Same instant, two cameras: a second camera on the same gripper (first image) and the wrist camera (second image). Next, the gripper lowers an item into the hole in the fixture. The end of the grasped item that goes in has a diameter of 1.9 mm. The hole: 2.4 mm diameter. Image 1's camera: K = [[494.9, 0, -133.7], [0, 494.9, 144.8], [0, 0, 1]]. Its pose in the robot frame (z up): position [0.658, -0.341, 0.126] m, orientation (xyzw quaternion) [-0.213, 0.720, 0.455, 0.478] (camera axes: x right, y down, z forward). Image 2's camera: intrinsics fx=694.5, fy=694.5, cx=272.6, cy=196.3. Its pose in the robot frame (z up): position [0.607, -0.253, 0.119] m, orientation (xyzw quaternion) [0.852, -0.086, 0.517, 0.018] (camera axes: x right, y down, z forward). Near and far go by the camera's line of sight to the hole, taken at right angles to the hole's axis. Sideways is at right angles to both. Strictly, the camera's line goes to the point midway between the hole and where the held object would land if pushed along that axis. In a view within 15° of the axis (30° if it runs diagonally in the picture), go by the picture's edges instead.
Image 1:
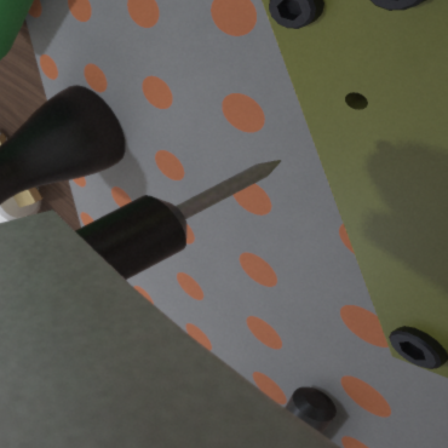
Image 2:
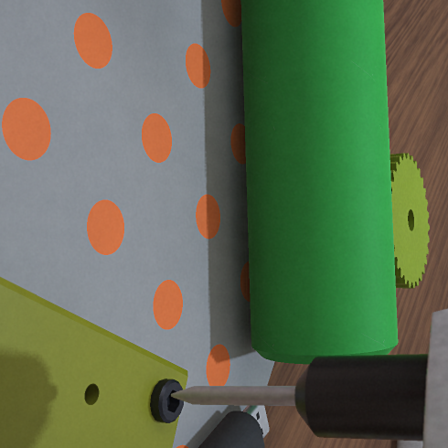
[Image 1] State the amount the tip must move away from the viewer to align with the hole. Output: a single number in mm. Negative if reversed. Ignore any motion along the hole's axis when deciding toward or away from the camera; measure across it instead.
-1.3
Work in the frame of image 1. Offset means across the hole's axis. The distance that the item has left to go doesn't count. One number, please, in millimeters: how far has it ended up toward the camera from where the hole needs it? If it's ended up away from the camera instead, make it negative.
-1.3 mm
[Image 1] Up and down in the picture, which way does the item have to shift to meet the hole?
Up
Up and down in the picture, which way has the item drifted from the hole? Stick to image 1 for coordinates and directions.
Down
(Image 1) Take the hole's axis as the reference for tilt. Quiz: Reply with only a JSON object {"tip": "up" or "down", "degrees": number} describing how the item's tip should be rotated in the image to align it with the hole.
{"tip": "up", "degrees": 2}
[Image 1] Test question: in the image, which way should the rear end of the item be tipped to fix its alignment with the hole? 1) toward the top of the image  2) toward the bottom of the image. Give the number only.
2
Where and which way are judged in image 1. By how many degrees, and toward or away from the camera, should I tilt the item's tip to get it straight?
3 degrees, away from the camera.
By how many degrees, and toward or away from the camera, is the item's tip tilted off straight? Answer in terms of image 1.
3 degrees, toward the camera.
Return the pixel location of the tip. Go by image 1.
[280, 160]
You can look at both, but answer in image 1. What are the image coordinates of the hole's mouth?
[356, 101]
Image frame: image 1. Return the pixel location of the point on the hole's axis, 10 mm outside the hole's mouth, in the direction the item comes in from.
[294, 136]
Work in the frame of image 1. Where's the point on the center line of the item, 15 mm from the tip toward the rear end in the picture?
[175, 215]
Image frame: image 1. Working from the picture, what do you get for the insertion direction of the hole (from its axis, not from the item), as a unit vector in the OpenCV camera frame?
[0.88, -0.45, 0.13]
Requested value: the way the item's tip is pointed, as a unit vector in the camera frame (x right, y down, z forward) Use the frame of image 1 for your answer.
[0.90, -0.44, 0.06]
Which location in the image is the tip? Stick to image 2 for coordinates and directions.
[171, 395]
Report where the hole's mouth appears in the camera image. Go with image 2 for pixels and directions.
[91, 394]
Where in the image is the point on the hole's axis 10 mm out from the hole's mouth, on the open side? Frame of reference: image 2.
[161, 401]
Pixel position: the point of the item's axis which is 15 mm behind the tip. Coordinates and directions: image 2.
[300, 396]
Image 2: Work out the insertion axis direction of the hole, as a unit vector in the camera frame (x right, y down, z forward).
[-0.88, 0.06, 0.47]
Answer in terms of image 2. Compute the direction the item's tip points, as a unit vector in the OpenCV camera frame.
[-0.90, 0.12, 0.43]
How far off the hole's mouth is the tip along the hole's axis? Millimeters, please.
12.6 mm
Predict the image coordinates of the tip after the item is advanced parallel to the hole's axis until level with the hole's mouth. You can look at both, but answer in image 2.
[81, 386]
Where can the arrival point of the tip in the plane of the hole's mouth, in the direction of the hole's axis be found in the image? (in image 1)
[357, 115]
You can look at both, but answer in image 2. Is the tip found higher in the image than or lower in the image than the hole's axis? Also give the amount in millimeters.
Higher, 0.7 mm
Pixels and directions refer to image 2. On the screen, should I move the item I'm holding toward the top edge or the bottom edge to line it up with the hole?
bottom
